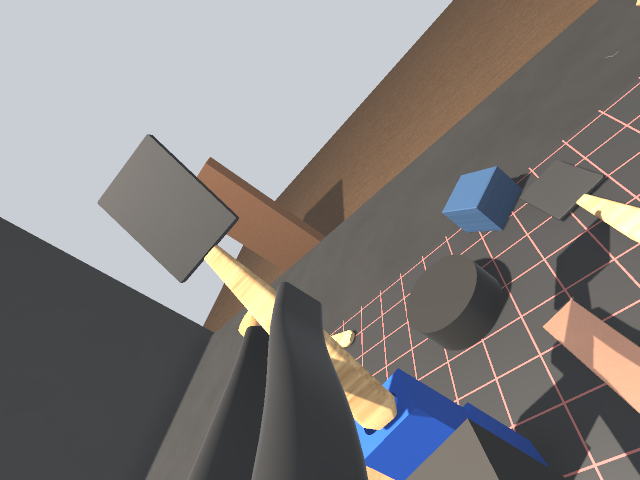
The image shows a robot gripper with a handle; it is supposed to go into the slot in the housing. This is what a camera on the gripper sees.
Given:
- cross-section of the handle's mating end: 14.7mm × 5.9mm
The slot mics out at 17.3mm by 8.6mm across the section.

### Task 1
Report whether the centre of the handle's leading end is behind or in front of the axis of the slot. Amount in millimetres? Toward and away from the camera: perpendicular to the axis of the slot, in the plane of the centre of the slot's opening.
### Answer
7 mm in front
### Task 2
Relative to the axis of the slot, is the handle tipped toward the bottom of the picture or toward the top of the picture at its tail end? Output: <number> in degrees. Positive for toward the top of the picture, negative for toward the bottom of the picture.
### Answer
14
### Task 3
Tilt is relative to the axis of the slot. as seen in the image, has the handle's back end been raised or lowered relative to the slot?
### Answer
it's been raised.
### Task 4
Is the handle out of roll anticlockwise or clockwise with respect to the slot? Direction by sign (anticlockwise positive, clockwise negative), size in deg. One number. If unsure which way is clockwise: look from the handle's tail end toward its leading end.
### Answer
-1
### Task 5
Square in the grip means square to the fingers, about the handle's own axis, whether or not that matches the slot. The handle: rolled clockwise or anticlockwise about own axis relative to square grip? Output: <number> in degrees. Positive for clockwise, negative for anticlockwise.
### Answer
-2
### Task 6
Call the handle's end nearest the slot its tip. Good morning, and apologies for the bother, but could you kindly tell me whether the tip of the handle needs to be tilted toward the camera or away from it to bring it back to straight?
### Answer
Away
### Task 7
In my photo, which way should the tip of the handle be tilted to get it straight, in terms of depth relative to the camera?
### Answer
Away from the camera
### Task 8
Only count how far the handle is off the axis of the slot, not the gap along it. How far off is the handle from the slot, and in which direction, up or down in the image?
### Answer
1 mm down
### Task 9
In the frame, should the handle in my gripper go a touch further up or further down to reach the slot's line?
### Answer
up
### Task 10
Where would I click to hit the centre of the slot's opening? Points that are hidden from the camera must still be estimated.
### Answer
[380, 413]
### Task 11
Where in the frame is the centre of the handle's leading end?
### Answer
[387, 420]
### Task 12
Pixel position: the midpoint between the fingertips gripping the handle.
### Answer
[283, 316]
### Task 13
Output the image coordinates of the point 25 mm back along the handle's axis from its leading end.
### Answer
[331, 366]
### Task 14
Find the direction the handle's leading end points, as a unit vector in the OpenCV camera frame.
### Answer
[0.73, 0.69, -0.02]
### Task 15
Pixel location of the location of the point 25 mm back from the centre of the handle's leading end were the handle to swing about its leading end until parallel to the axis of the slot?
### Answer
[326, 387]
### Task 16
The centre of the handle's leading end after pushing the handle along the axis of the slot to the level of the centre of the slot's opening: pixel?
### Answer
[391, 422]
